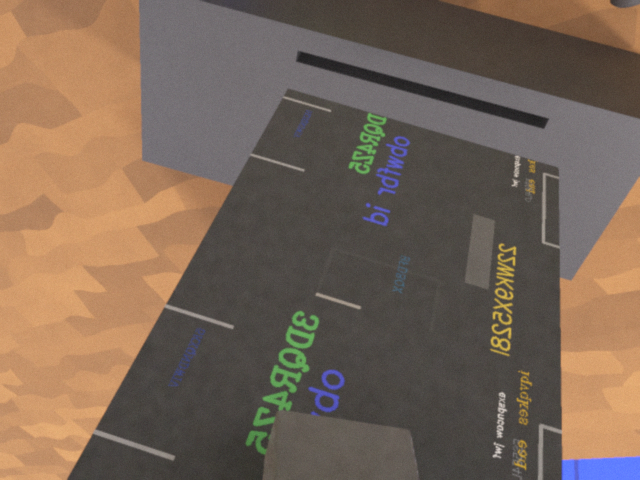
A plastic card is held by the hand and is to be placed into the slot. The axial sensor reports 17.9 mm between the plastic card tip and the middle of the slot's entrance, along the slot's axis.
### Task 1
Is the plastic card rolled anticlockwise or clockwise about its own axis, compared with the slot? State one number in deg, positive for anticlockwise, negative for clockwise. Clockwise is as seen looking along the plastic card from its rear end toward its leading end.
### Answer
0
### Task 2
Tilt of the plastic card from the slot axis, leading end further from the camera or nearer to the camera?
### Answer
nearer
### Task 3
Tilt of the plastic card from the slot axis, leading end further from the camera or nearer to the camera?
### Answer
nearer
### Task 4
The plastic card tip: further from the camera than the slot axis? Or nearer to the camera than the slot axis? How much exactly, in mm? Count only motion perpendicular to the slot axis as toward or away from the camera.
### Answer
0.9 mm nearer
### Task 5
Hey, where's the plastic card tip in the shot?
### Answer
(421, 128)
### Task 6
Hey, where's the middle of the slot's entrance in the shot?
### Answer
(420, 89)
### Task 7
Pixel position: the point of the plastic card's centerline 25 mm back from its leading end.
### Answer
(399, 213)
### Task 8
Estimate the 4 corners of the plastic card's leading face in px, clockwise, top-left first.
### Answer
(295, 89), (551, 164), (549, 168), (294, 93)
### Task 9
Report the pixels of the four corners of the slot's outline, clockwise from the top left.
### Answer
(297, 50), (549, 118), (544, 129), (295, 61)
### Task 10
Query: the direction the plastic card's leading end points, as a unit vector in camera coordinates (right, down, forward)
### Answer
[0.25, -0.68, 0.69]
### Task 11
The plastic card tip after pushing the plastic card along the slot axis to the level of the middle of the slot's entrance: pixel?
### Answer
(428, 86)
